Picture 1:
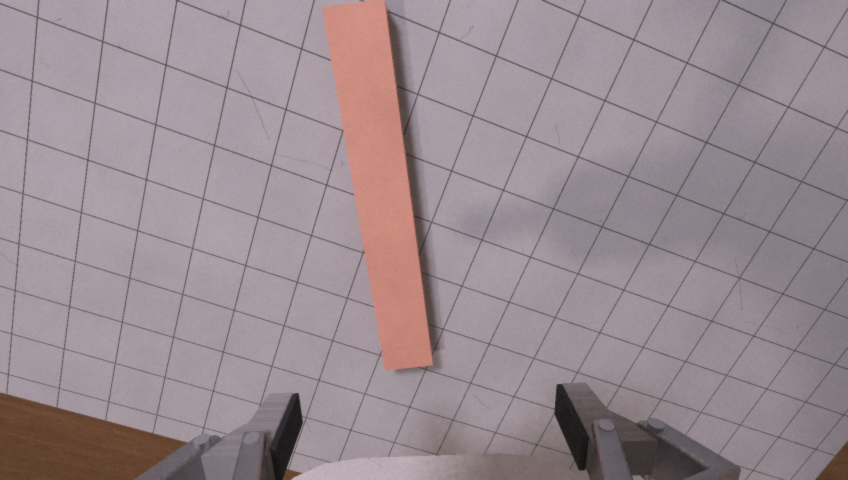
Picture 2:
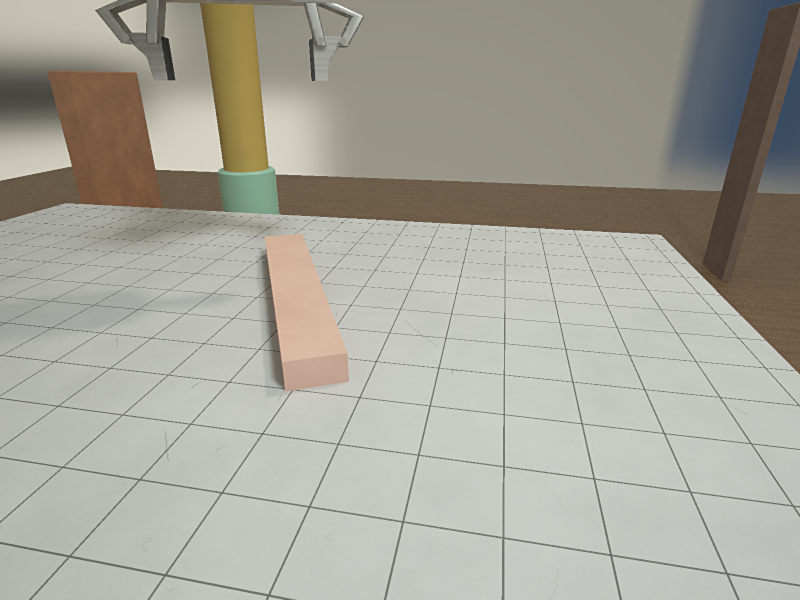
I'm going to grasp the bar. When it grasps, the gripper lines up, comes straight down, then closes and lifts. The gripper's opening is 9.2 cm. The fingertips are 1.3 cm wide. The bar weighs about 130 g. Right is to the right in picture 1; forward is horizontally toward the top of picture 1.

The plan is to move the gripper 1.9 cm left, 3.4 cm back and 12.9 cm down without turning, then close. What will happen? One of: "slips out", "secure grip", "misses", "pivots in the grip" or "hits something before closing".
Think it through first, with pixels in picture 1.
Open fingertips: (327, 318) and (463, 313)
Their height above the table: 2.3 cm
Way in: clear.
Between the pads: nothing. They close 0.5 cm short of it.
Answer: misses

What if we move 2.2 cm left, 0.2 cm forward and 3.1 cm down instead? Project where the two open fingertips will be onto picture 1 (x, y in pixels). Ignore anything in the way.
(268, 354) and (482, 347)

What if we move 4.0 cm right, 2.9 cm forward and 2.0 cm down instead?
(412, 308) and (650, 300)

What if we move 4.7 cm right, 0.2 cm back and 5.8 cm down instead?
(427, 329) and (613, 322)

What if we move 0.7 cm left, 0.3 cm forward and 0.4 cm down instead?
(285, 393) and (534, 385)

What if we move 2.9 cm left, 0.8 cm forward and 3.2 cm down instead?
(251, 340) and (466, 333)

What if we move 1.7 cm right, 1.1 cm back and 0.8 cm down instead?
(354, 416) and (590, 408)

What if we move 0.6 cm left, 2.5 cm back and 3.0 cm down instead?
(309, 409) and (515, 402)

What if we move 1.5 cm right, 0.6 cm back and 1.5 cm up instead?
(335, 452) and (611, 443)
